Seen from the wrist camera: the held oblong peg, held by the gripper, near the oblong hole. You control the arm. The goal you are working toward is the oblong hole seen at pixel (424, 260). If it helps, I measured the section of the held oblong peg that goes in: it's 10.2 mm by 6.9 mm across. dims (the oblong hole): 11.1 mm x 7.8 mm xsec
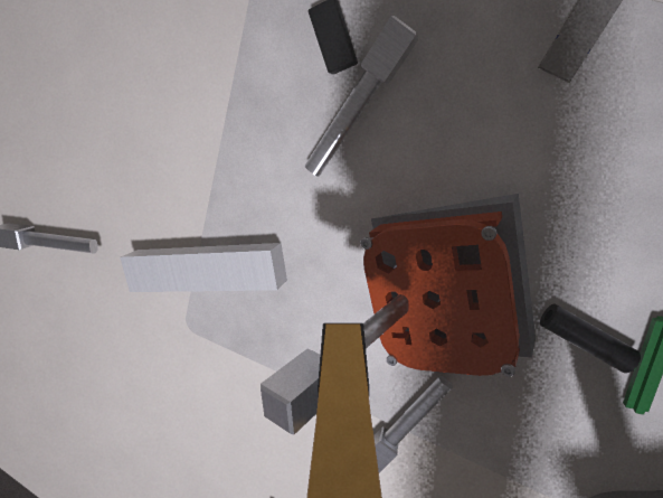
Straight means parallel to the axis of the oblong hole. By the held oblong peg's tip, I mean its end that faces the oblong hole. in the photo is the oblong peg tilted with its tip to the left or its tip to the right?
right
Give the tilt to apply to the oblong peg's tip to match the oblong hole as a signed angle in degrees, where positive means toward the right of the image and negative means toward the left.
-9°
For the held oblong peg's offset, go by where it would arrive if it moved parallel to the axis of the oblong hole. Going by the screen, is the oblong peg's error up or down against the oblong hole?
The error is down on the screen.
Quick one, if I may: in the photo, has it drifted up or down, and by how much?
Down, 18.2 mm
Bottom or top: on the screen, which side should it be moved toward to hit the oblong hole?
top
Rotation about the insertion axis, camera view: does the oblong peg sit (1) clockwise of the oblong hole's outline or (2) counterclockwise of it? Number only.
1
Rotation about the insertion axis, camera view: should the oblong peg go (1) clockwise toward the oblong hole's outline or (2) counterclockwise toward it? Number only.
2
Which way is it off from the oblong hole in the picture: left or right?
Left
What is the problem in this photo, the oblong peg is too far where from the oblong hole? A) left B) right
A
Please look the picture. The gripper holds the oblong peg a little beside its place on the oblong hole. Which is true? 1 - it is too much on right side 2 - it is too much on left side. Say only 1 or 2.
2
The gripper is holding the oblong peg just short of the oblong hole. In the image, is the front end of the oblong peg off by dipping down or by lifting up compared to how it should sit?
up
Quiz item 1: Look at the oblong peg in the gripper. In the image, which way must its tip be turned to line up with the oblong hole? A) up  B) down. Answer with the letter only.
B
